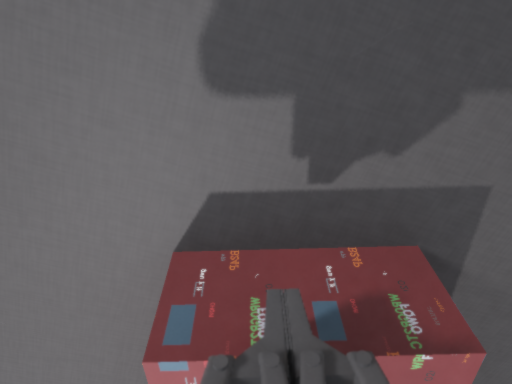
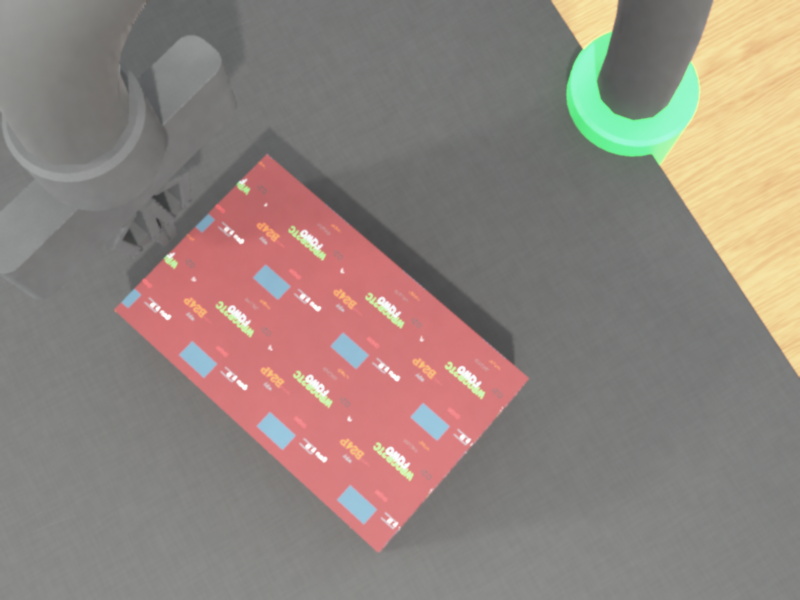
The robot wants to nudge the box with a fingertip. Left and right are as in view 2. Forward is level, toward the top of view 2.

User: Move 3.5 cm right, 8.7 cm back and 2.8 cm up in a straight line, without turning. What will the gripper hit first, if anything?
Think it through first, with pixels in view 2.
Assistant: Path of the gripper's tip: [159, 229] to [199, 356]
Height above the table: 5.8 cm to 8.6 cm
After 1.0 cm, a finger hits the box at [151, 256].
Answer: The box
